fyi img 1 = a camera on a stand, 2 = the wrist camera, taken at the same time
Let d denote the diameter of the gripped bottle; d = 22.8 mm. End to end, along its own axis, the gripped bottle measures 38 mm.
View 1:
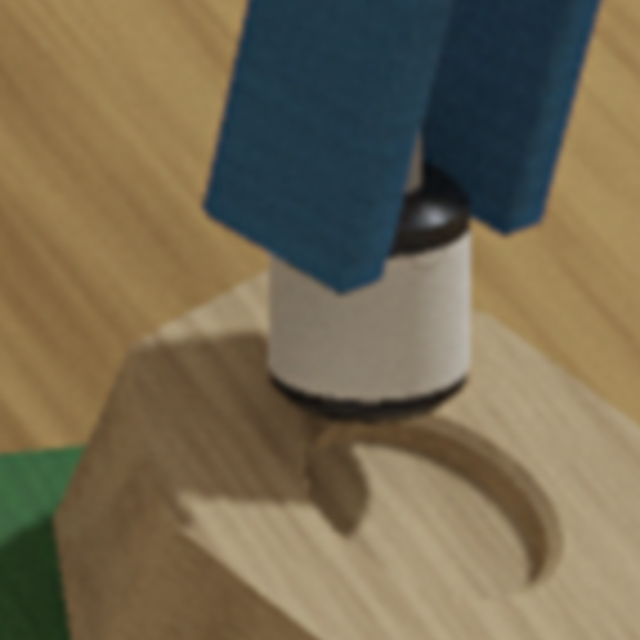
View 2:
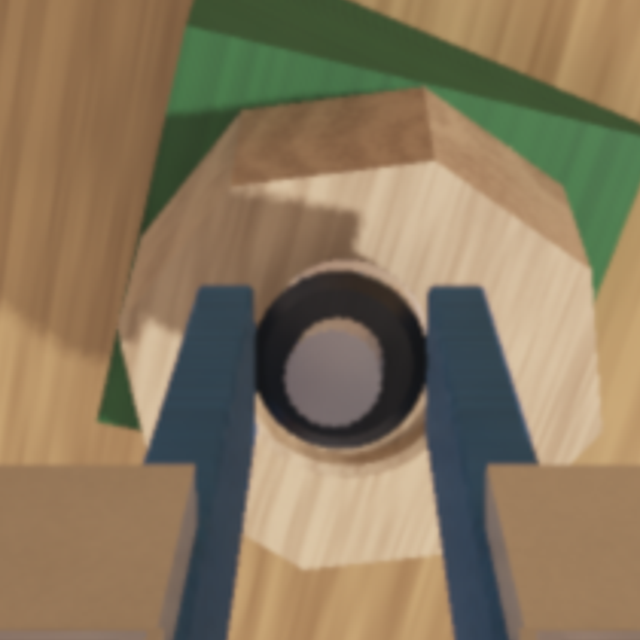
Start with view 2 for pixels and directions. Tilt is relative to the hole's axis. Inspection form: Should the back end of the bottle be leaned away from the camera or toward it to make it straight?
The back end should be leaned 25° away from the camera.
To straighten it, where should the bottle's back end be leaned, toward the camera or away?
It should be leaned away from the camera.
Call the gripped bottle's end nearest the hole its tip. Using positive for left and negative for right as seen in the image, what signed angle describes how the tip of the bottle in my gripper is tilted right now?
-3°
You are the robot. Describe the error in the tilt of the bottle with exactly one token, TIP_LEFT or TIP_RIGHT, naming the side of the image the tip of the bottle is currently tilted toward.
TIP_RIGHT
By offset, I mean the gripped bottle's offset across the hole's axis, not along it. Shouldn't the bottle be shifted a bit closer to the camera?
No
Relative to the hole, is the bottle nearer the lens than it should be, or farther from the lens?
Nearer
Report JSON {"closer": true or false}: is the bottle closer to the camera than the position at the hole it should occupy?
{"closer": true}
